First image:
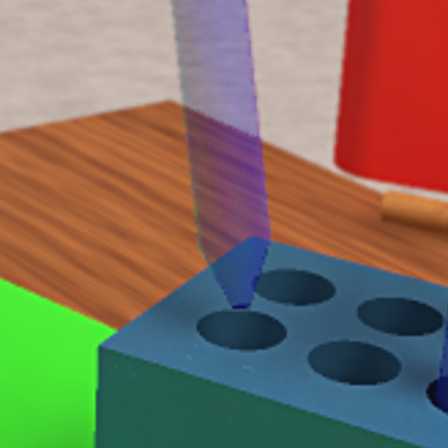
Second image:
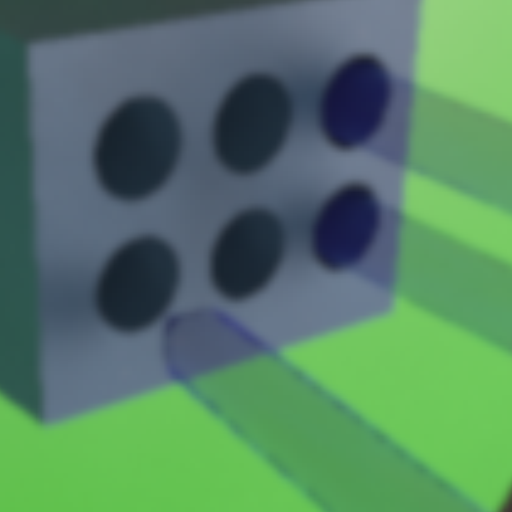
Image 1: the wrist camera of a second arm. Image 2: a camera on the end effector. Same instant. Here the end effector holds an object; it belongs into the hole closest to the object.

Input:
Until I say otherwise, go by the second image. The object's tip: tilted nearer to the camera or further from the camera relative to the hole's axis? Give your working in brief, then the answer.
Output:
Tip at (173, 324)
50 mm back along its center line: (334, 456)
If it were straight, that would be at (410, 468)
The difference has a component of 60.6 px nearer to the camera
At about 4.84 px/mm, that's 60.6 / 4.84 = 12.5 mm
Its tail end leans asin(12.5 / 50) = 14° that way, so its tip points further from the camera
So: Further

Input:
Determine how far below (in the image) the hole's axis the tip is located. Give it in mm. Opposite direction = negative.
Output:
2.4

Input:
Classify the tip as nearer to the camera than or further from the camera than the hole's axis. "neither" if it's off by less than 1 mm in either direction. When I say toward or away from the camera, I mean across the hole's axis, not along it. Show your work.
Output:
The second image: tip at (173, 324), hole at (138, 284)
The first image: tip at (241, 306), hole at (241, 329)
Let g be the gap along the axis, d the offset away from the second image's camera, and s the offset downward in the second image
s ≈ 2.4 mm
In the second image it looks 7.2 mm out along the axis: 0.67 g + 0.74 d - 0.01 s = 7.2
In the first image it looks 3.7 mm out along the axis: 0.89 g - 0.4 d - 0.2 s = 3.7
Solving: g = 6.5 mm, d = 3.9 mm
So: Further
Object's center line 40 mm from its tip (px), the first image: (215, 64)
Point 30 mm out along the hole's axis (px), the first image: (254, 162)
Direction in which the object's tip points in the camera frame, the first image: [0.11, 0.98, 0.17]
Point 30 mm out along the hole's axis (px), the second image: (269, 363)
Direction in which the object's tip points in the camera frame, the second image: [-0.48, -0.43, 0.76]
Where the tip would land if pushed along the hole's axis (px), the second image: (147, 308)
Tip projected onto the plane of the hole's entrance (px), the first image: (238, 341)

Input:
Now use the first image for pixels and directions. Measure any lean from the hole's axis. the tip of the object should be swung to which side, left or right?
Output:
left

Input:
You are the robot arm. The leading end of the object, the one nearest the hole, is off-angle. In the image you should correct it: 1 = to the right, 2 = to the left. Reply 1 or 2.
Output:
2
